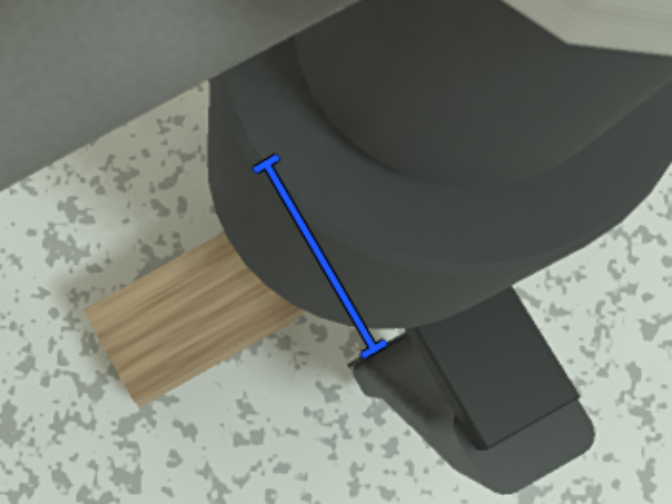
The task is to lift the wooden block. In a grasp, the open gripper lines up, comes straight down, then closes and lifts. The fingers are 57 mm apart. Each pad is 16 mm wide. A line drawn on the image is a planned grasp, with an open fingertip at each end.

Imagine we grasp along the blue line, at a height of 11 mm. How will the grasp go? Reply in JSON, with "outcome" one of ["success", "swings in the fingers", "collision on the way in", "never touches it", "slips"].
{"outcome": "never touches it"}
